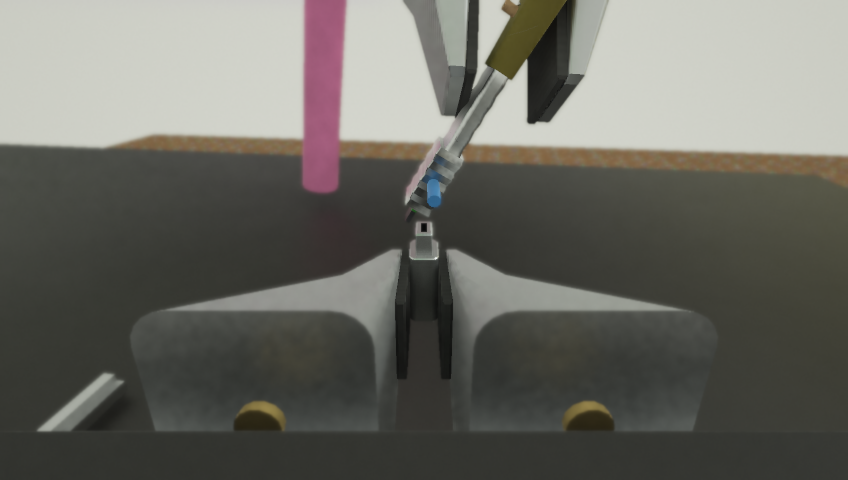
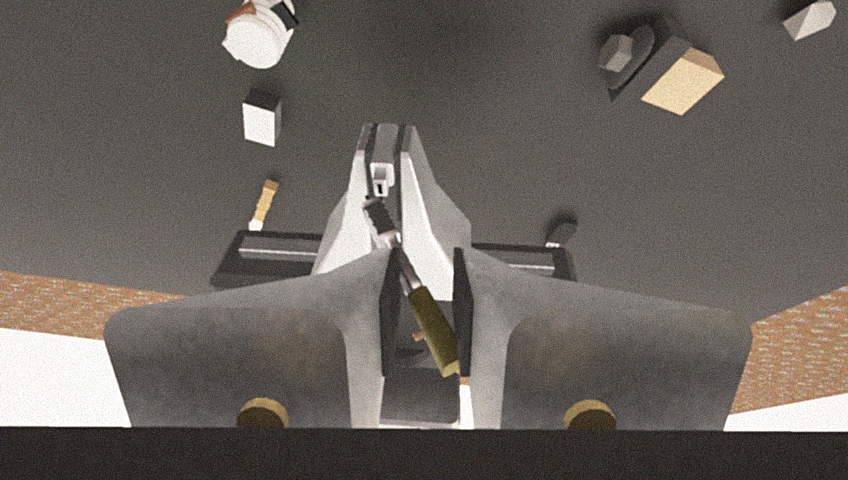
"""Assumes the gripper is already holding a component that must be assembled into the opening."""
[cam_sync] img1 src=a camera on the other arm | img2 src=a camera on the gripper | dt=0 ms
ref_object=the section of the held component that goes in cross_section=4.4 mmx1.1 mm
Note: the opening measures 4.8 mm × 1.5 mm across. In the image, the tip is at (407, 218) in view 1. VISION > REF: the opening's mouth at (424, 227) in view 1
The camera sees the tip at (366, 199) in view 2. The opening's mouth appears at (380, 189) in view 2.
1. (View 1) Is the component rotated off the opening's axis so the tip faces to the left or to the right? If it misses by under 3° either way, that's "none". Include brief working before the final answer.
Tip at (407, 218)
30 mm back along its center line: (481, 98)
If it were straight, that would be at (404, 76)
The difference has a component of 77.1 px to the right
At about 5.11 px/mm, that's 77.1 / 5.11 = 15.1 mm
Its rear end leans asin(15.1 / 30) = 30° that way, so its tip points to the left
Answer: left
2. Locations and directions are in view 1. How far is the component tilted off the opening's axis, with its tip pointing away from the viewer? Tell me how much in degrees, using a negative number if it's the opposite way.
1
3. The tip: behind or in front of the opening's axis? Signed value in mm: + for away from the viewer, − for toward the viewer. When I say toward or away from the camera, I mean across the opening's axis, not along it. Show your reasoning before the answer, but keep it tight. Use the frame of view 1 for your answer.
View 1: tip at (407, 218), opening at (424, 227)
View 2: tip at (366, 199), opening at (380, 189)
Let g be the gap along the axis, d the offset away from view 1's camera, and s the offset to the right in view 1
s ≈ -3.8 mm
In view 1 it looks 2.1 mm out along the axis: 0.9 g + 0.43 d + 0.01 s = 2.1
In view 2 it looks 3.8 mm out along the axis: 0.77 g - 0.62 d - 0.15 s = 3.8
Solving: g = 3.1 mm, d = -1.4 mm
Answer: -1.4
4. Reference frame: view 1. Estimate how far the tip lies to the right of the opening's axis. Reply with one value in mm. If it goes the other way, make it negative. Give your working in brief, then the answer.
Tip at (407, 218), opening at (424, 227)
Gap along the axis ≈ 3.0 mm
Pushed straight in, it lands at (407, 230)
Its miss has a component of 16.4 px to the left
Scale that way ≈ 4.27 px/mm
Offset = 16.4 / 4.27 = 3.8 mm
Answer: -3.8
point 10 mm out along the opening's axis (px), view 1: (424, 186)
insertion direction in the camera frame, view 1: [0.00, 0.89, 0.45]
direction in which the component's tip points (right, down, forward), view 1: [-0.50, 0.77, 0.40]
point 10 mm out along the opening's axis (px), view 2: (375, 215)
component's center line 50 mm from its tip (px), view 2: (443, 344)
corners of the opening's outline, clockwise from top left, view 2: (376, 183), (381, 183), (383, 194), (378, 194)
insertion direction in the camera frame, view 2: [0.07, -0.83, 0.55]
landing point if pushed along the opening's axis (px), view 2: (368, 191)
